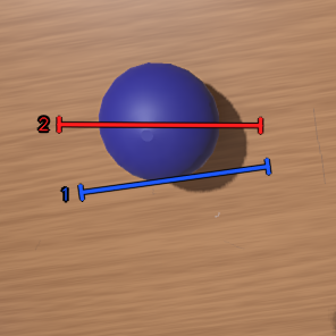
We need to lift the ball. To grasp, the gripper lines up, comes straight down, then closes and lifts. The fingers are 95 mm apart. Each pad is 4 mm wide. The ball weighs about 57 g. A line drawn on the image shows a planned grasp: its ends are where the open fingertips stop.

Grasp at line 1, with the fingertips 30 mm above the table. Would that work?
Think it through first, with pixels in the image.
Open fingertips: [81, 192] and [267, 166]
Way in: clear.
The fingers overlap it by 9 mm from their tips.
They only catch its edge, so the first finger pushes it aside.
Answer: No.
